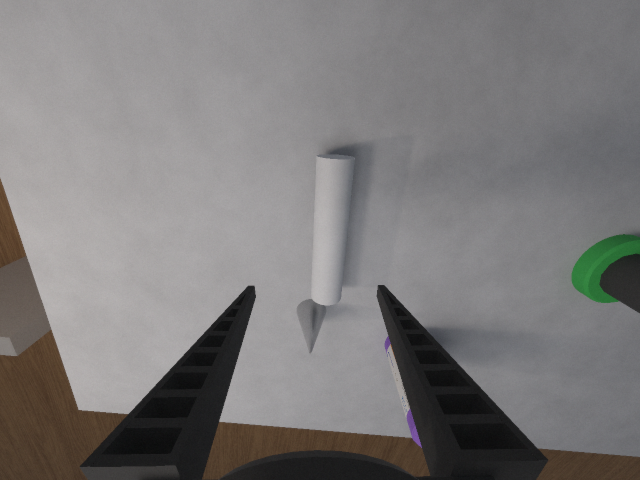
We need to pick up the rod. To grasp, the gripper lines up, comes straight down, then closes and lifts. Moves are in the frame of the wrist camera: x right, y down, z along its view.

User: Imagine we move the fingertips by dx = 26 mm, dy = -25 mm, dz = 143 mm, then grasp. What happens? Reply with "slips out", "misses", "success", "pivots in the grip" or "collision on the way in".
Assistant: success

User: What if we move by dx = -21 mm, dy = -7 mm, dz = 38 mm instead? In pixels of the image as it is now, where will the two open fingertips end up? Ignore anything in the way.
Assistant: (240, 273) and (340, 272)

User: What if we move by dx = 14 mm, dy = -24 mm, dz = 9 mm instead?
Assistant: (278, 254) and (394, 253)
